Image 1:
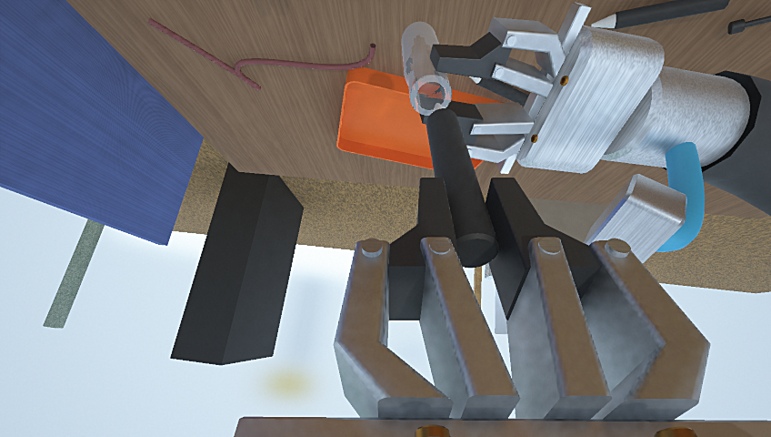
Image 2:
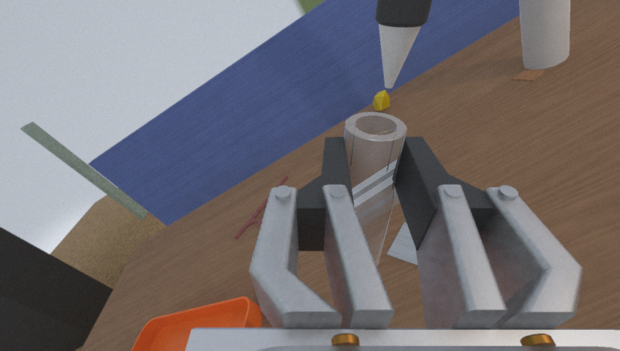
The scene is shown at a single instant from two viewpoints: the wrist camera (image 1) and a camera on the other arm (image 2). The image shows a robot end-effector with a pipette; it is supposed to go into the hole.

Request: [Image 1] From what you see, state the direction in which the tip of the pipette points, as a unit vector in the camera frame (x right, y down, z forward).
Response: [0.01, -0.67, 0.74]

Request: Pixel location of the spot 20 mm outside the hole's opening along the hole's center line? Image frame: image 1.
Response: (434, 113)

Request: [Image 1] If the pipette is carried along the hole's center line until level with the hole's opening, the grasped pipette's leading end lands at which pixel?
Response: (434, 93)

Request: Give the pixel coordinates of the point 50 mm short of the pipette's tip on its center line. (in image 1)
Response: (451, 162)

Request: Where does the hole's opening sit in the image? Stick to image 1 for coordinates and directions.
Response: (430, 96)

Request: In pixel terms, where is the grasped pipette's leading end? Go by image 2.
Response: (388, 87)

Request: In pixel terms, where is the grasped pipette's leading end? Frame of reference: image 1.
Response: (437, 105)

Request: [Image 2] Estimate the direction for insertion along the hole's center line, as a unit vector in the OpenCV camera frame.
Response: [0.00, 0.79, 0.62]

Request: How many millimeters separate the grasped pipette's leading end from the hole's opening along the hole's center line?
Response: 14.2 mm

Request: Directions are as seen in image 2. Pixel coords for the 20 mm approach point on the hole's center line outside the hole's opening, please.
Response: (385, 66)

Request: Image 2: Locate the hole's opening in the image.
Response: (375, 124)

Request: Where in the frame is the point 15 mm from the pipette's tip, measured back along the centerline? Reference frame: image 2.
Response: (397, 35)

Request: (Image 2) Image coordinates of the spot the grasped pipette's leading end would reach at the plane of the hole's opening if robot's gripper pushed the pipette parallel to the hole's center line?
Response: (381, 126)

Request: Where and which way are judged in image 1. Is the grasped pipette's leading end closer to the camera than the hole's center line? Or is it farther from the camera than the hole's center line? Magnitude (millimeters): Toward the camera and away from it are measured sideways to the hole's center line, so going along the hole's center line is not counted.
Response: closer, 0.8 mm
